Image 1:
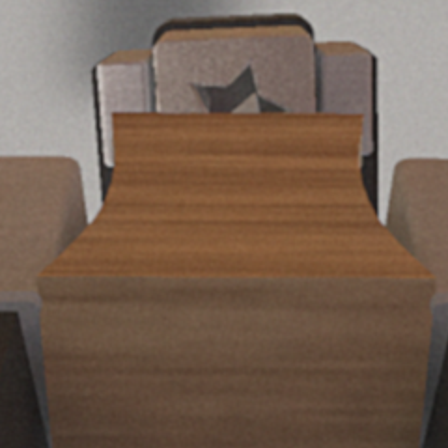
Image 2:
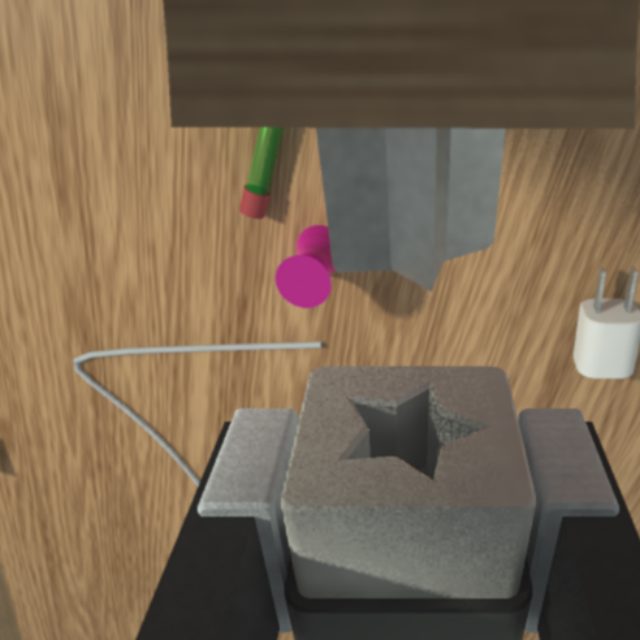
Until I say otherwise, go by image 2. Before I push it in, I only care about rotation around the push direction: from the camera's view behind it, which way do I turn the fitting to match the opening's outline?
Counterclockwise
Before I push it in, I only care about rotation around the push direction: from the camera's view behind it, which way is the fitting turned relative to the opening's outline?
Clockwise
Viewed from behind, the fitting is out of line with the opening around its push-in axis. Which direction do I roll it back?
Counterclockwise
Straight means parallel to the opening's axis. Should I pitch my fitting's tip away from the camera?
No.
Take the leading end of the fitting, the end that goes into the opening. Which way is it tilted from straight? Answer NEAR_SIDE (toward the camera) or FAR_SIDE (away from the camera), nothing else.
FAR_SIDE
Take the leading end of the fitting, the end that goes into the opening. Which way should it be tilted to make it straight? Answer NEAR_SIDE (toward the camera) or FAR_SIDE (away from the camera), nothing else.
NEAR_SIDE
